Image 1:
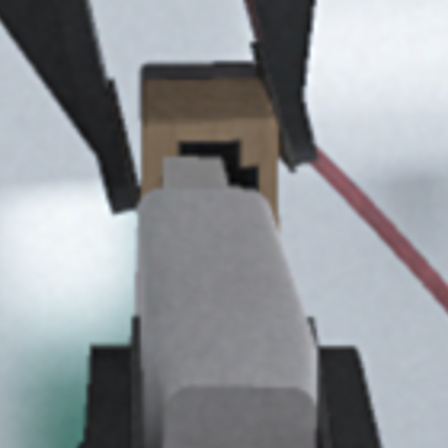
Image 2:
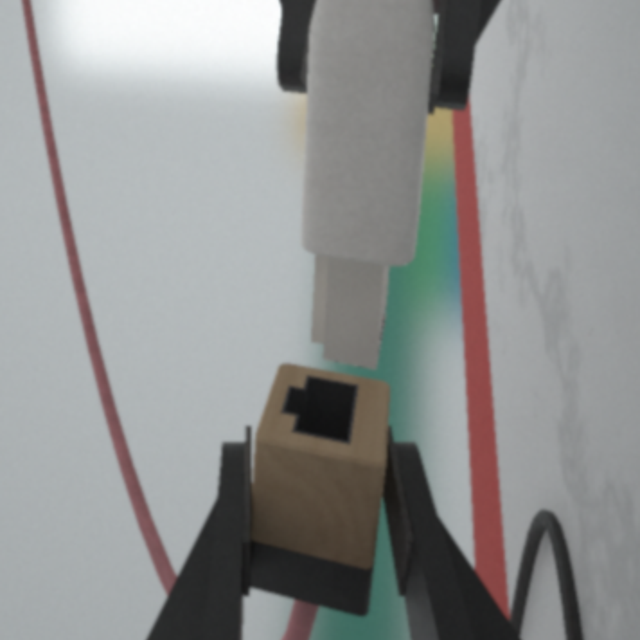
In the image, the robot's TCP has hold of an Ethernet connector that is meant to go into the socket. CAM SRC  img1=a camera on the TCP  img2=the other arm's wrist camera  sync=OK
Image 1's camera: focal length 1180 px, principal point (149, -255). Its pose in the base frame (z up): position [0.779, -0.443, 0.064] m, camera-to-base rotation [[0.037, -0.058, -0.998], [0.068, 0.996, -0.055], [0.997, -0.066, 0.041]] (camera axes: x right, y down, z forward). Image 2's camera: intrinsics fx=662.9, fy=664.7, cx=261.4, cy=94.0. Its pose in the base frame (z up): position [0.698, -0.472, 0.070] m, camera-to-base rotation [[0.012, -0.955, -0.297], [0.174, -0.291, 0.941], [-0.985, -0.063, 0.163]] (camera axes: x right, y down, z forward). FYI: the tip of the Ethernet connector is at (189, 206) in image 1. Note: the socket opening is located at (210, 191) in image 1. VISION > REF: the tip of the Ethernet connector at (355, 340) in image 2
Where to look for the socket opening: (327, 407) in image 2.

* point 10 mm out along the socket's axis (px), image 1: (216, 226)
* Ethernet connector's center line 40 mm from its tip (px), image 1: (227, 421)
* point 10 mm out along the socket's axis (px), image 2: (332, 344)
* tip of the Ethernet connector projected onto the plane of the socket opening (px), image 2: (346, 431)
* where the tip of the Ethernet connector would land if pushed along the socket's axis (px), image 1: (184, 159)
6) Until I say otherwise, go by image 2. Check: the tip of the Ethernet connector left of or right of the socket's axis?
right
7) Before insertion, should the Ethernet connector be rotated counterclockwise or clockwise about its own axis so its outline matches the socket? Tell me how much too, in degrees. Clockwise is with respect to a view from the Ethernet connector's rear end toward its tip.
counterclockwise, 3 deg
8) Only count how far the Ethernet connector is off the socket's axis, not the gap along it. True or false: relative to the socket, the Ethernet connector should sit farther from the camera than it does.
True
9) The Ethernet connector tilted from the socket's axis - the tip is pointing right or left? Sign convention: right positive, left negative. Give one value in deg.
2
